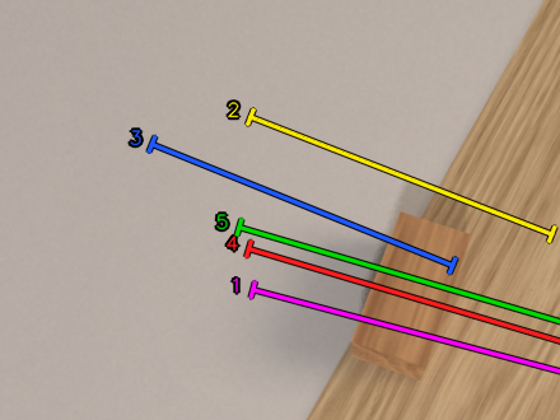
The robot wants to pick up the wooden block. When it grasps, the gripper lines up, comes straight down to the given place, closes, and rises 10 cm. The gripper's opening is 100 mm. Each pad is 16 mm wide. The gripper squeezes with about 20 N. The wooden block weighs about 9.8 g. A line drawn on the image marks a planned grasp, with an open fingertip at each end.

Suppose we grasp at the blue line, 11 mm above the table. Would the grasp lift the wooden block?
No
